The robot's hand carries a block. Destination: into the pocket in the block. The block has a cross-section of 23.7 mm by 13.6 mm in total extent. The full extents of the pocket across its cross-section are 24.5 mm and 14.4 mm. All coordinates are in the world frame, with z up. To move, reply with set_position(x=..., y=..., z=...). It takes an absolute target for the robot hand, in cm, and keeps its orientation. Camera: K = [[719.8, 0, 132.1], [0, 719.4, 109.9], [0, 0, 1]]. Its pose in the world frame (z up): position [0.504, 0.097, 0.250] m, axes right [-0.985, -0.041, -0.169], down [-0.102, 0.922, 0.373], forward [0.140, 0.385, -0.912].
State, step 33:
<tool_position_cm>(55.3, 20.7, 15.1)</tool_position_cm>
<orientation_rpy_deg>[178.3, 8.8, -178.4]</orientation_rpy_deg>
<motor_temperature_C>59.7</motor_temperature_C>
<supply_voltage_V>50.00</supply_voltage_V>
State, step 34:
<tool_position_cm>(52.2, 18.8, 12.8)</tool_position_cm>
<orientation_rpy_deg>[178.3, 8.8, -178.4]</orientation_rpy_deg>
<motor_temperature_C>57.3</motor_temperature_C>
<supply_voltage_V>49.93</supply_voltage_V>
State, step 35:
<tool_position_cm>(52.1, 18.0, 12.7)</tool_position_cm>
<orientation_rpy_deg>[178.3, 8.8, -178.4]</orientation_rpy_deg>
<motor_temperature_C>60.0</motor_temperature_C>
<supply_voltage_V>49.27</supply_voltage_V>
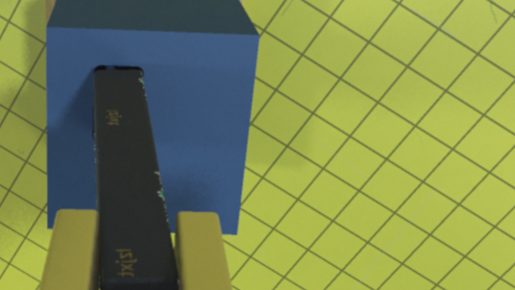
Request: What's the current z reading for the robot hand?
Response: 12.7

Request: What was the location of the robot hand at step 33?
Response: (55.3, 20.7, 15.1)

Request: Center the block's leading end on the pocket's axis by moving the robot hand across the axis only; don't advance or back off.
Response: set_position(x=52.1, y=18.1, z=12.7)
